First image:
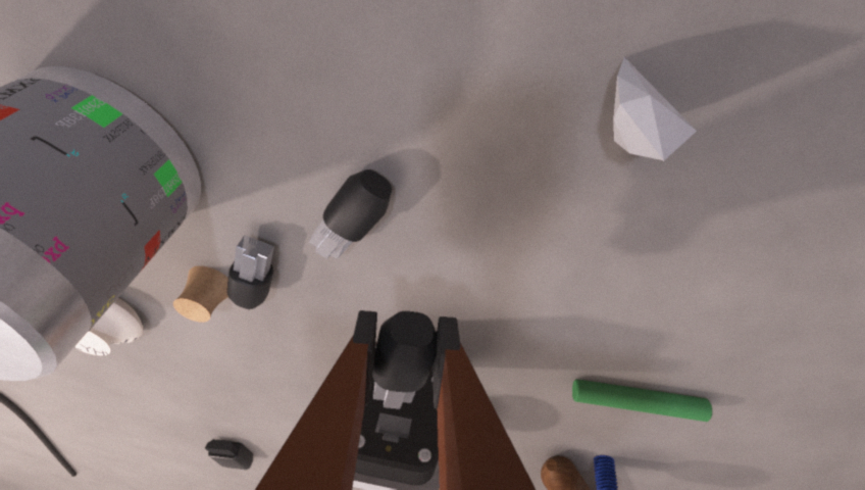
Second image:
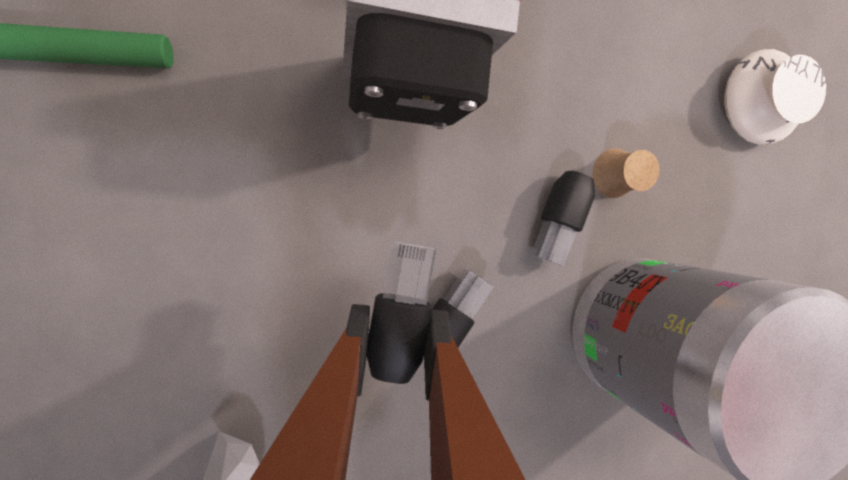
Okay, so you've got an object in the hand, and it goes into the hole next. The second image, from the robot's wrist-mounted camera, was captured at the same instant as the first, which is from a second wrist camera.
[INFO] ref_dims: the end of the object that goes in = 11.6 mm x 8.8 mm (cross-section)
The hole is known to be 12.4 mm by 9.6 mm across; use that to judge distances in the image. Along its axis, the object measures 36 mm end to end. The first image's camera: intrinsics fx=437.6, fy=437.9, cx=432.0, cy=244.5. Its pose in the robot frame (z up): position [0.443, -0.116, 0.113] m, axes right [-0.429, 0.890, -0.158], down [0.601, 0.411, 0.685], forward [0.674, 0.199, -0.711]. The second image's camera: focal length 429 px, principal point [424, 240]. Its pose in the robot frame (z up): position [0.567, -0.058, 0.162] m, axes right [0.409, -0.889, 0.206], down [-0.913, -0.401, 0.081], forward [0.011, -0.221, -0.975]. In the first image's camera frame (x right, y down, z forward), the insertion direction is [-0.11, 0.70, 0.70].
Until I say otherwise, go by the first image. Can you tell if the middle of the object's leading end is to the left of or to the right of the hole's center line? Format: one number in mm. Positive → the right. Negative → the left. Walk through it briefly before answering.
Tip at [392, 390], hole at [393, 425]
Gap along the axis ≈ 38.5 mm
Pushed straight in, it lands at [388, 439]
Its miss has a component of 4.0 px to the left
Scale that way ≈ 2.67 px/mm
Offset = 4.0 / 2.67 = 1.5 mm
Answer: -1.5
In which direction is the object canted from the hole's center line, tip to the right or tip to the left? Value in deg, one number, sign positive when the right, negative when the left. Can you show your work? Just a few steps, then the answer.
Tip at [392, 390]
30 mm back along its center line: [408, 340]
If it were straight, that would be at [398, 336]
The difference has a component of 10.5 px to the right
At about 3.85 px/mm, that's 10.5 / 3.85 = 2.7 mm
Its rear end leans asin(2.7 / 30) = 5° that way, so its tip points to the left
Answer: -5
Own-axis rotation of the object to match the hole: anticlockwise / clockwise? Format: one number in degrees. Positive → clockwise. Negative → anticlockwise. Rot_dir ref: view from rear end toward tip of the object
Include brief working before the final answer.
Across its tip, its midline runs from [374, 388] to [411, 392]
Matched to the hole, that would run from [374, 386] to [411, 395]
So it's rolled about 8° anticlockwise
Answer: 8
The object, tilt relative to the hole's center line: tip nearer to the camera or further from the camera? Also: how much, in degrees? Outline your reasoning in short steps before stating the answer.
If it were straight, the object would be seen about 27° from end-on
It's seen about 25° from end-on
Its rear end leans 27 - 25 = 2° nearer to the camera, so its tip points further from the camera
Answer: further, 2°
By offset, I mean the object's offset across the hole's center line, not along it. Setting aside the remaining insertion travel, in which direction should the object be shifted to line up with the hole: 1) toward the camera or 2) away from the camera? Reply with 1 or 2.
2
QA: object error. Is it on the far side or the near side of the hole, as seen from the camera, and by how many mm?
Near side, 5.4 mm
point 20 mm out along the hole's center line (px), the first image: [396, 401]
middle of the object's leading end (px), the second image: [414, 245]
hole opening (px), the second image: [419, 104]
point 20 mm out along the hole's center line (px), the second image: [413, 177]
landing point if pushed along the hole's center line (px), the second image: [427, 100]
